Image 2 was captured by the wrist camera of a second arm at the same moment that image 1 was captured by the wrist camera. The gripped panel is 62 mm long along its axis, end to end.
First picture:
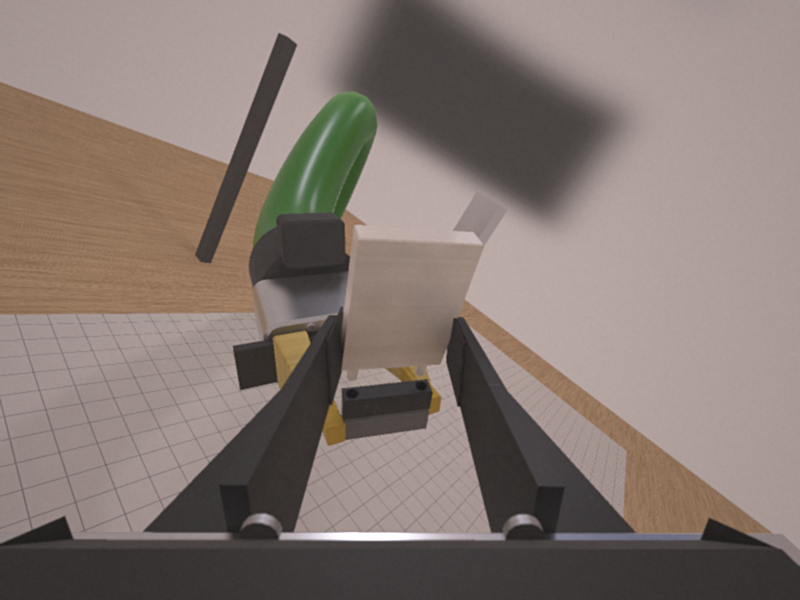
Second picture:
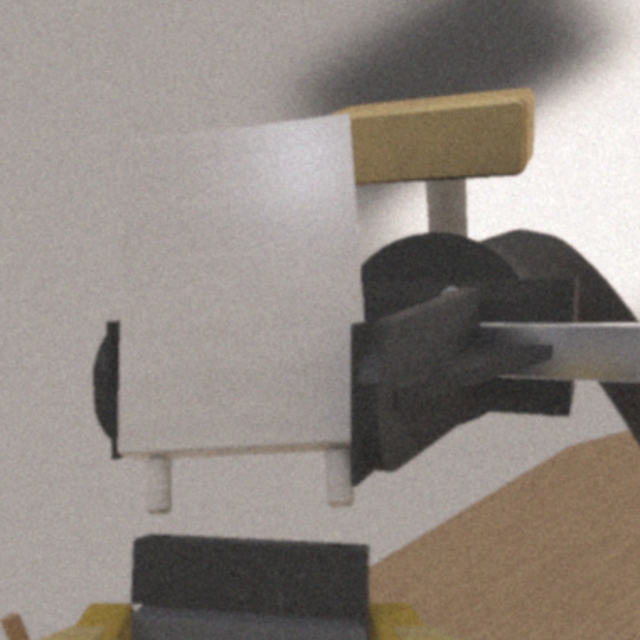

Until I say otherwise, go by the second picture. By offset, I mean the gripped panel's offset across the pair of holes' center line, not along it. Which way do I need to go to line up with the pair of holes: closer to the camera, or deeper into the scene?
Deeper into the scene.

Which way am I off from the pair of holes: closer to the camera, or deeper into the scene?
Closer to the camera.

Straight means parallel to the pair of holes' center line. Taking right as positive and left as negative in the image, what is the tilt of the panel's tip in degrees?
3°

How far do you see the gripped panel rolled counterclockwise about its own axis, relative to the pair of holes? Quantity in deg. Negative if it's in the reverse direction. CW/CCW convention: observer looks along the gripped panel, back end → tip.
1

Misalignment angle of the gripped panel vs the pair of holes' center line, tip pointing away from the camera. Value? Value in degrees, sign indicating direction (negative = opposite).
-7

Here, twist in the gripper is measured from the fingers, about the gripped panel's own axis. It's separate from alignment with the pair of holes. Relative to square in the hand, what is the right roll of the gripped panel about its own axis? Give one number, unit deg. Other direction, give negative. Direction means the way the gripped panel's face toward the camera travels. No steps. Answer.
14

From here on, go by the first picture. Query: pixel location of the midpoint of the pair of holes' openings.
(387, 389)

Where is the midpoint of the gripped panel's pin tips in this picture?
(386, 375)

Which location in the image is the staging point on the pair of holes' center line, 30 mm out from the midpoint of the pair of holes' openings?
(393, 328)

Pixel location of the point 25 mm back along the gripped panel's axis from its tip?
(398, 328)

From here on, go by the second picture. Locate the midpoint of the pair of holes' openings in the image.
(251, 540)

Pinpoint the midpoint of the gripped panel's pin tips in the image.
(247, 510)

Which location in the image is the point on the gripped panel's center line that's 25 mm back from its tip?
(243, 350)

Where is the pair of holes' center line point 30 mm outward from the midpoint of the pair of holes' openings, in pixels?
(256, 347)

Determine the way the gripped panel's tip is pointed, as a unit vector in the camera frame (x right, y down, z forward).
[0.03, 0.97, -0.24]

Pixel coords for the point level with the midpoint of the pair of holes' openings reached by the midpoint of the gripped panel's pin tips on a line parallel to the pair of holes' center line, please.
(247, 543)

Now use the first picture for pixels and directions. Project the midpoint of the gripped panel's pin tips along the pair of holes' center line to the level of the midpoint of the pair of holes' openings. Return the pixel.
(386, 384)
